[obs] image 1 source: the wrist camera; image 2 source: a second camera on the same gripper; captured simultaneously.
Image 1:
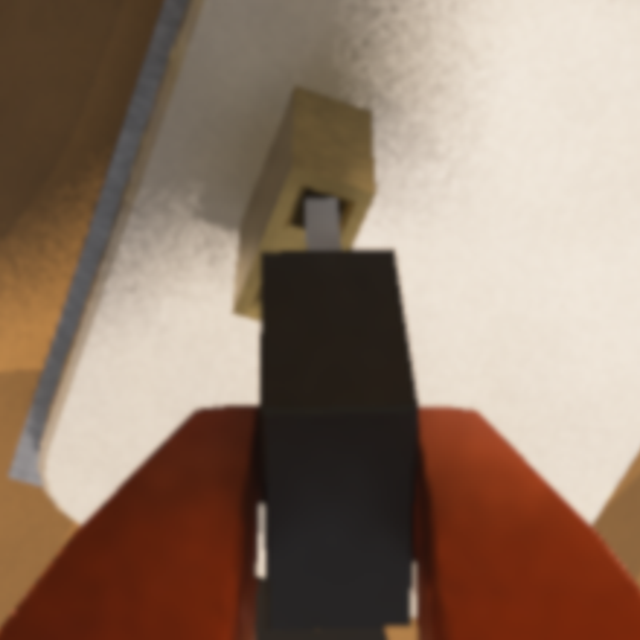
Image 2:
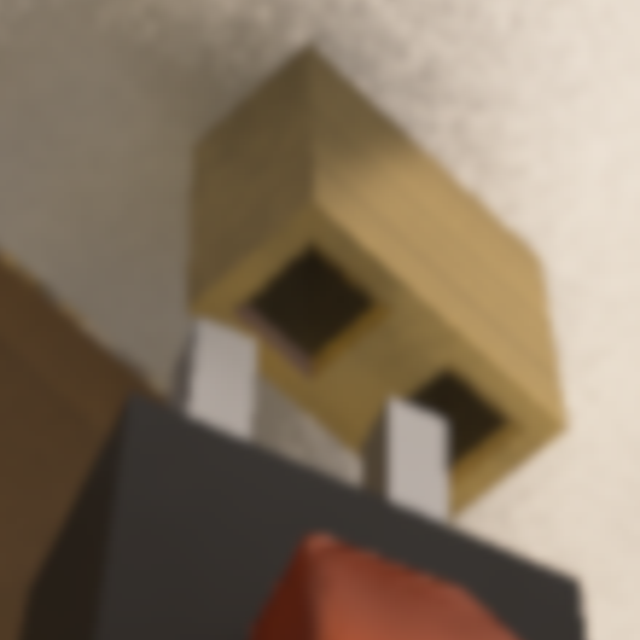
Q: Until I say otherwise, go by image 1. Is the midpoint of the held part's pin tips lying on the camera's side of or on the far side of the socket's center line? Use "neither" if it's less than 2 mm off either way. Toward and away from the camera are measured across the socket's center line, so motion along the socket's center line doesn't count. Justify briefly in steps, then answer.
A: Image 1: tip at (321, 258), socket at (302, 255)
Image 2: tip at (309, 393), socket at (379, 370)
Let g be the gap along the axis, d the offset away from image 1's camera, and s the offset to the right in image 1
s ≈ 1.5 mm
In image 1 it looks 0.2 mm out along the axis: 0.54 g + 0.84 d - 0.01 s = 0.2
In image 2 it looks -2.8 mm across the axis (right is positive): 0.86 d + 0.51 s = -2.8
Solving: g = 6.8 mm, d = -4.1 mm
So: Camera's side
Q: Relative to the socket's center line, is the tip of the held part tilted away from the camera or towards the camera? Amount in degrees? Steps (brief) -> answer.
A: Tip at (321, 258)
30 mm back along its center line: (337, 507)
If it were straight, that would be at (320, 527)
The difference has a component of 19.7 px towards the camera
At about 12.25 px/mm, that's 19.7 / 12.25 = 1.6 mm
Its rear end leans asin(1.6 / 30) = 3° that way, so its tip points away from the camera
So: 3 degrees away
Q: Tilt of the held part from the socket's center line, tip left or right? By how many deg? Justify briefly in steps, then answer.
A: Tip at (321, 258)
30 mm back along its center line: (337, 507)
If it were straight, that would be at (320, 527)
The difference has a component of 16.9 px right
At about 16.55 px/mm, that's 16.9 / 16.55 = 1.0 mm
Its rear end leans asin(1.0 / 30) = 2° that way, so its tip points left
So: 2 degrees left
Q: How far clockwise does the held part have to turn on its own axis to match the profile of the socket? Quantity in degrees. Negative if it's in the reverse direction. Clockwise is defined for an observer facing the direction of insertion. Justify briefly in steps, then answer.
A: Across its tip, its midline runs from (305, 258) to (336, 258)
Matched to the socket, that would run from (306, 254) to (335, 262)
So it's rolled about 20° counterclockwise
So: +20
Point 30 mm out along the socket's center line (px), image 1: (296, 502)
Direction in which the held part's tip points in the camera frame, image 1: [-0.01, -0.52, 0.85]
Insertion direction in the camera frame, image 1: [0.02, -0.57, 0.82]
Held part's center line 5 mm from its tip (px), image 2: (306, 459)
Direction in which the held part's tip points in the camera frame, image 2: [0.06, -0.52, 0.86]
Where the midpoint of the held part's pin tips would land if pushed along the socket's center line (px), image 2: (306, 304)
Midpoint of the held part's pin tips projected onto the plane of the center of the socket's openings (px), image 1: (321, 213)
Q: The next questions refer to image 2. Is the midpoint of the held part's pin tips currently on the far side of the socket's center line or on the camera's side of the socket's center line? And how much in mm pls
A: 3.3 mm to the camera's side
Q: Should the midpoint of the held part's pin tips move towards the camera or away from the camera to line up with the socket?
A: Away
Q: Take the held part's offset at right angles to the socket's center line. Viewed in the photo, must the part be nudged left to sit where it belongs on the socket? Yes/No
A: No
